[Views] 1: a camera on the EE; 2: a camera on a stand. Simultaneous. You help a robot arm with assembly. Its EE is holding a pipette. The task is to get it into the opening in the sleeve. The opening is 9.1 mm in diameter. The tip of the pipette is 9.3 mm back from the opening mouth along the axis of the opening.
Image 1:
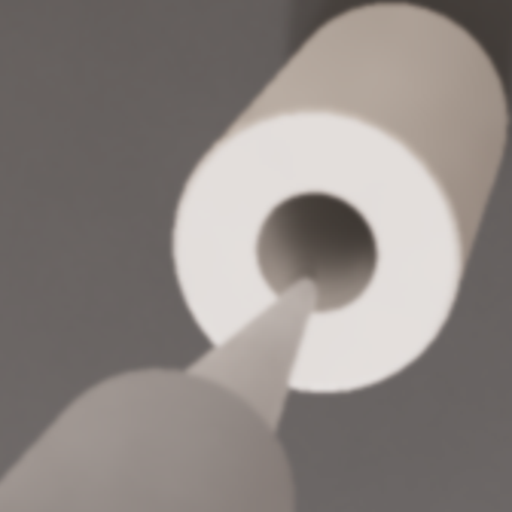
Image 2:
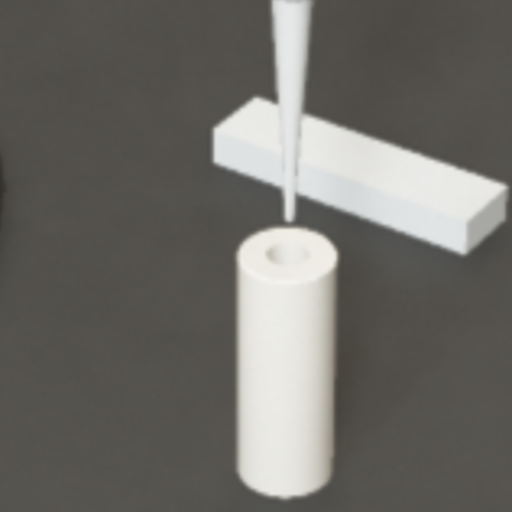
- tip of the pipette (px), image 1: (305, 291)
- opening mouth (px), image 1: (316, 252)
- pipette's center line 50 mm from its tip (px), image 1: (181, 474)
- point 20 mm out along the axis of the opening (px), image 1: (278, 318)
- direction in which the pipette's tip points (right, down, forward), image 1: [0.03, -0.34, 0.94]
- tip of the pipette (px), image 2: (289, 218)
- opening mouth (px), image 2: (287, 254)
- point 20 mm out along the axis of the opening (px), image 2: (288, 173)
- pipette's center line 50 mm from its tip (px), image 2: (292, 3)
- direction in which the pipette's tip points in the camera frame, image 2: [0.00, 0.84, 0.55]
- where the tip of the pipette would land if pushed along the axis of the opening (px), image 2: (289, 256)
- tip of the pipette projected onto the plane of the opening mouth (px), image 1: (322, 262)
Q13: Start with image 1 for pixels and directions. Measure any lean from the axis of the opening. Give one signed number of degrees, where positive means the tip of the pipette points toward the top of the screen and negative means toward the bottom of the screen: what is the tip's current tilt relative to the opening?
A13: -2.3
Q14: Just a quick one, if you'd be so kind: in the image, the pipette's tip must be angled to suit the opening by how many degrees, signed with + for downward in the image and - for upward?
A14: -2.3°
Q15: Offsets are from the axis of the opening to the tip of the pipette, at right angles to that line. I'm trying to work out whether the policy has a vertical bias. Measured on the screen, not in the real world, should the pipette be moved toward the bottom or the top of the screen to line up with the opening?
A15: Top
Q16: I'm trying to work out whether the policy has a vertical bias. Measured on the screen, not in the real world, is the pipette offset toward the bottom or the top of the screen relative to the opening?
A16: Bottom
